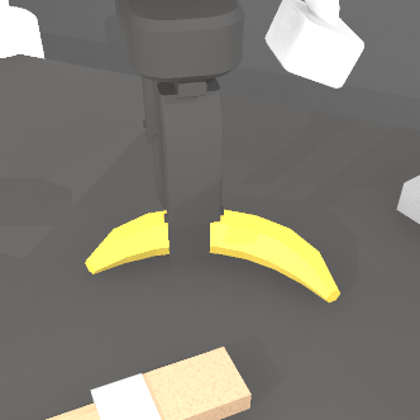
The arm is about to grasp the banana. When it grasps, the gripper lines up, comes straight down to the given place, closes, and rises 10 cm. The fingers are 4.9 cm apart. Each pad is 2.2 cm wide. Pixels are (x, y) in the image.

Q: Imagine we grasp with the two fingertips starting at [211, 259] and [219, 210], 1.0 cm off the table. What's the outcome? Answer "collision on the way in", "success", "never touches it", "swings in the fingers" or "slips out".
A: success
